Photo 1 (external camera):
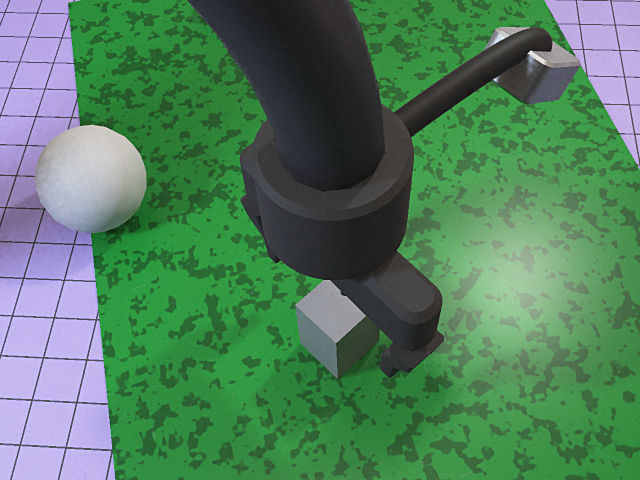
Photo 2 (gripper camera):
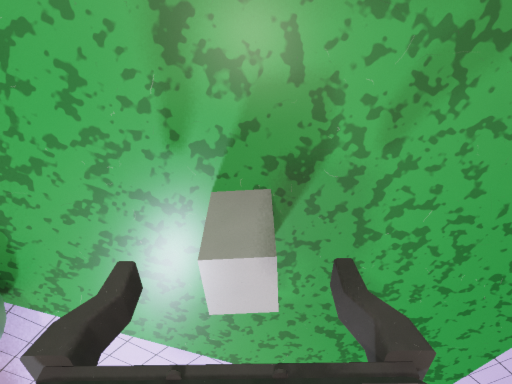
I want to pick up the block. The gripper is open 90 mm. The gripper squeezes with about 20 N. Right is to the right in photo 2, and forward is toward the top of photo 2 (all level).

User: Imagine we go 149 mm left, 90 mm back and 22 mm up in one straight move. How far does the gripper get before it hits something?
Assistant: About 30 mm
